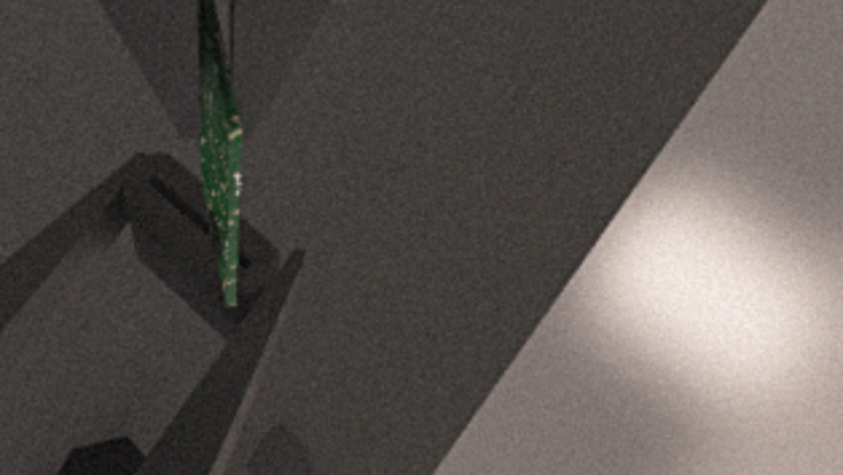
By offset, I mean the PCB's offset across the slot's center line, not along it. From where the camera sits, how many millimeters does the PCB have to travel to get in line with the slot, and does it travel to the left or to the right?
3.3 mm, to the left
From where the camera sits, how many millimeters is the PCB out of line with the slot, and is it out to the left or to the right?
3.3 mm, to the right
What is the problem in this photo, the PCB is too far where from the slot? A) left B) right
B
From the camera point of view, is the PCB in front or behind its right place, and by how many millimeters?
In front, 13.4 mm
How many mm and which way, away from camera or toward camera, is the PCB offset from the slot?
13.4 mm toward the camera.
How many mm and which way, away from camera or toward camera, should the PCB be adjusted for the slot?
13.4 mm away from the camera.
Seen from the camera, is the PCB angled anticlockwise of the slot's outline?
No
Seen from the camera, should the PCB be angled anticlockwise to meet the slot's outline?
Yes
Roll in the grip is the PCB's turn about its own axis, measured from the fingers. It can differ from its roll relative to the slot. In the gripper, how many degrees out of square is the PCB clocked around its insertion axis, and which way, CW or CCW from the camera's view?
10° CCW
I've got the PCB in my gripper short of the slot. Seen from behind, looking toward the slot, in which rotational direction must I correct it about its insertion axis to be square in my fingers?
Clockwise
